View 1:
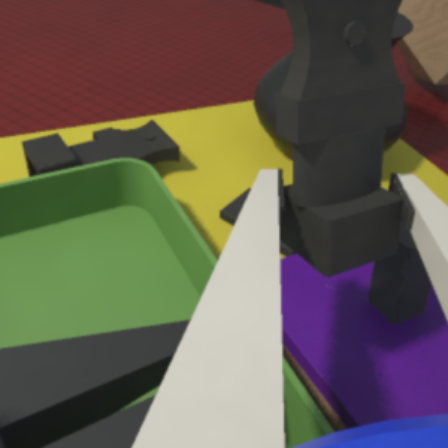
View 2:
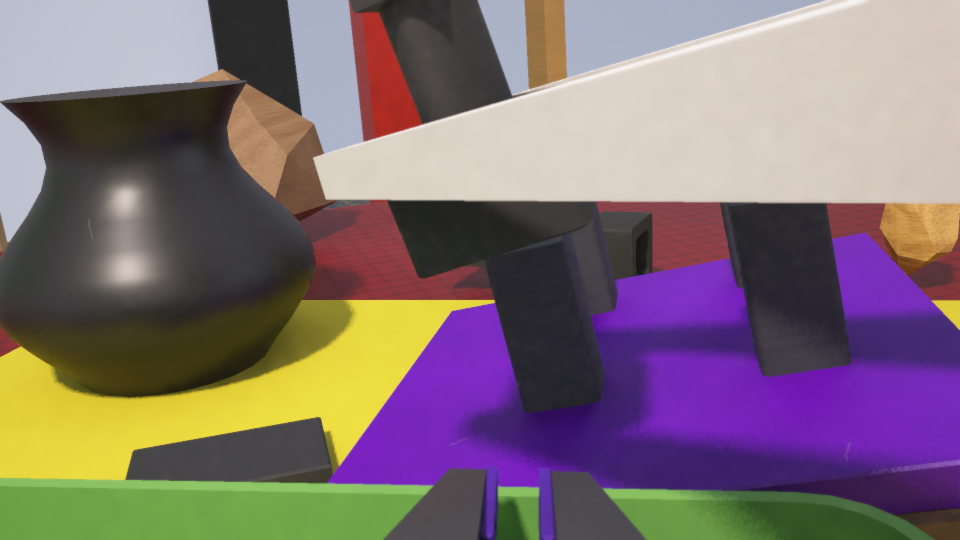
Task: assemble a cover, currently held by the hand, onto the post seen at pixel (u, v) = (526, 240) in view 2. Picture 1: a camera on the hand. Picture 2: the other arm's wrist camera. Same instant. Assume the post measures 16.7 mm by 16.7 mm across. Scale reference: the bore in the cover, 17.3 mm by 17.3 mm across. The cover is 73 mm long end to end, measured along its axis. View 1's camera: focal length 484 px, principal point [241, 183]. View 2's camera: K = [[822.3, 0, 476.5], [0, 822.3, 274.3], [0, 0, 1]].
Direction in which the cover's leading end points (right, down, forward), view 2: [0.36, 0.91, 0.22]
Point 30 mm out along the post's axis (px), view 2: [490, 97]
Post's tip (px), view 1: [411, 231]
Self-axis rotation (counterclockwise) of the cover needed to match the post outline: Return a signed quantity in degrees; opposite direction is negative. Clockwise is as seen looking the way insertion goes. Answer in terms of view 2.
0
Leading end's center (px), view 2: [515, 231]
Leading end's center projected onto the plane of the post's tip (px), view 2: [531, 293]
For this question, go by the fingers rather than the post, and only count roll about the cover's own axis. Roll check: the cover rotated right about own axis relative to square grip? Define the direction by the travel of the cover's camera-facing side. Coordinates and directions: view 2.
Yes
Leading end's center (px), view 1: [336, 245]
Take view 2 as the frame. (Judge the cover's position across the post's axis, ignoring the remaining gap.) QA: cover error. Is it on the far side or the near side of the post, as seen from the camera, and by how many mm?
Near side, 40.7 mm
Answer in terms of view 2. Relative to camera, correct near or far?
Far
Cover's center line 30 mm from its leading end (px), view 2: [446, 46]
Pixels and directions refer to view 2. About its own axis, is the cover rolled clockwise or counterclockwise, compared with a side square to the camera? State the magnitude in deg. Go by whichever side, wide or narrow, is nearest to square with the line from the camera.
Clockwise, 14°
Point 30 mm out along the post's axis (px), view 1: [426, 156]
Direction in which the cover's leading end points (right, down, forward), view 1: [0.05, 0.92, 0.39]
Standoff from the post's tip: 10.5 mm
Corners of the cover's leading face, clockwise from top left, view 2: [457, 234], [602, 186], [589, 226], [415, 282]
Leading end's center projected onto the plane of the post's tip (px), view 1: [333, 272]
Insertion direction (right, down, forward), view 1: [-0.01, 0.89, 0.46]
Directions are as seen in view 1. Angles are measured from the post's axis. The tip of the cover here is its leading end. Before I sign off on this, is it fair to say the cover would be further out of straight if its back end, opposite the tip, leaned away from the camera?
Yes
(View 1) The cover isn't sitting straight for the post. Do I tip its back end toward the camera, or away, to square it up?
Toward
